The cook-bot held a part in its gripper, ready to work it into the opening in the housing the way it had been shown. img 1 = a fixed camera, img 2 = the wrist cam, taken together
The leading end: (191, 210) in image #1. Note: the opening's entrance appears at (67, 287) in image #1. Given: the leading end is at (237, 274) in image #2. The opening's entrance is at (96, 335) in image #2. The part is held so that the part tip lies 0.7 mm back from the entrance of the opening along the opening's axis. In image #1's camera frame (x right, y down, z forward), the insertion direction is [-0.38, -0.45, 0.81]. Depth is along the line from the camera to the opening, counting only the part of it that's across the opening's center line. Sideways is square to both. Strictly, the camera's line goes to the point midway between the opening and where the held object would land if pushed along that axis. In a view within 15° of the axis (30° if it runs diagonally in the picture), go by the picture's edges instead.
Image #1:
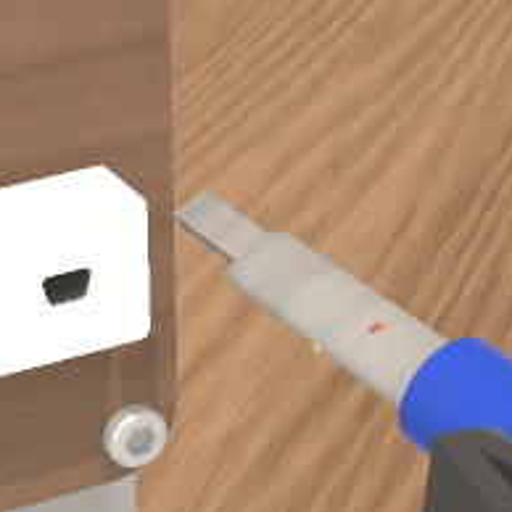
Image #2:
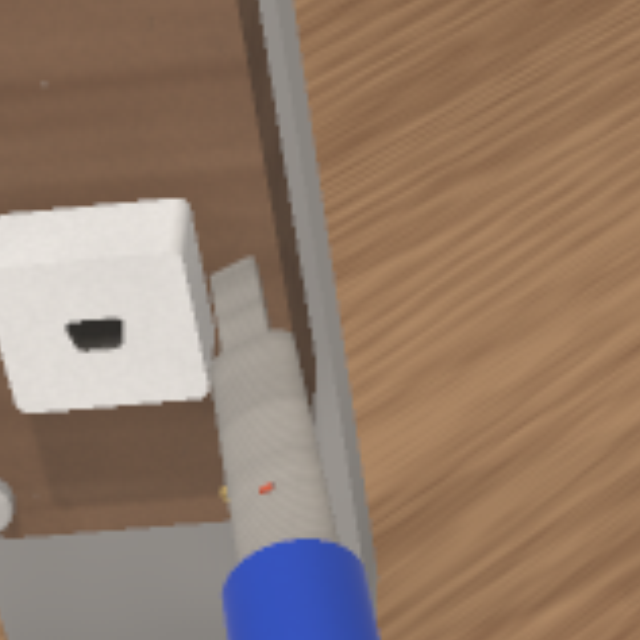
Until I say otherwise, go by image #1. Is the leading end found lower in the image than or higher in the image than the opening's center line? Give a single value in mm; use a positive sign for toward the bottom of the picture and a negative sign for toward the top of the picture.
-13.5
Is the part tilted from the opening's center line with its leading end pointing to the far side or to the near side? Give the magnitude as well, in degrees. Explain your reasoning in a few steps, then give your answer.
If it were straight, the part would be seen about 36° from end-on
It's seen about 47° from end-on
Its tail end leans 47 - 36 = 11° to the far side, so its leading end points to the near side
Answer: 11° to the near side
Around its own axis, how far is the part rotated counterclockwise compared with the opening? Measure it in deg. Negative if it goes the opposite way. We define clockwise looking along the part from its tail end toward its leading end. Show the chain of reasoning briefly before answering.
Across its leading end, its midline runs from (174, 222) to (208, 198)
Matched to the opening, that would run from (173, 216) to (209, 204)
So it's rolled about 19° counterclockwise
Answer: 19
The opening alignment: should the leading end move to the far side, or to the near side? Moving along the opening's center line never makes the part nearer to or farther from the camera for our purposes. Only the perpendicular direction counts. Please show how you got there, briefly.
Image #1: leading end at (191, 210), opening at (67, 287)
Image #2: leading end at (237, 274), opening at (96, 335)
Let g be the gap along the axis, d the offset away from image #1's camera, and s the offset downward in image #1
s ≈ -13.5 mm
In image #1 it looks 3.5 mm out along the axis: 0.58 g + 0.82 d + 0.05 s = 3.5
In image #2 it looks 10.6 mm across the axis (right is positive): 0.87 d - 0.49 s = 10.6
Solving: g = 0.7 mm, d = 4.6 mm
Answer: near side
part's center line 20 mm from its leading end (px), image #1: (322, 303)
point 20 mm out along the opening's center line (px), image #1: (160, 376)
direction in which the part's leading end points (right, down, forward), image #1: [-0.52, -0.49, 0.70]
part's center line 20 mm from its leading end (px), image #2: (266, 434)
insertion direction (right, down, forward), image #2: [0.02, -0.67, 0.74]
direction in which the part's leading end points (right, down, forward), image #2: [-0.15, -0.72, 0.68]
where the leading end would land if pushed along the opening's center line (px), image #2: (237, 269)
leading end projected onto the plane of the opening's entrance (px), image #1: (188, 207)
